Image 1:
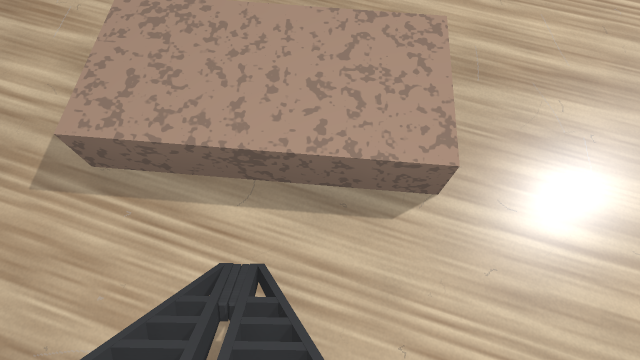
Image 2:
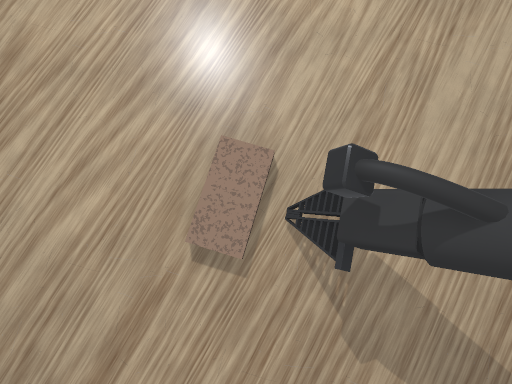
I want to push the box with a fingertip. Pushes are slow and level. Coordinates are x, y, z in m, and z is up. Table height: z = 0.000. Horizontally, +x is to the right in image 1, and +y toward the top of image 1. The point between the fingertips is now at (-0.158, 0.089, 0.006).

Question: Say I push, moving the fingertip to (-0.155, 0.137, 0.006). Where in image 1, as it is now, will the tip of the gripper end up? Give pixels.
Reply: (265, 123)

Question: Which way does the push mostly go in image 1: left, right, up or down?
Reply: up

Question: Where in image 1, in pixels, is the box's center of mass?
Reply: (272, 90)

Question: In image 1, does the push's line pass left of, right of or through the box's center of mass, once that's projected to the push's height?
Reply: Through it

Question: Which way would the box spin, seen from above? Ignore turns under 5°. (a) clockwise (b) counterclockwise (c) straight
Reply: c
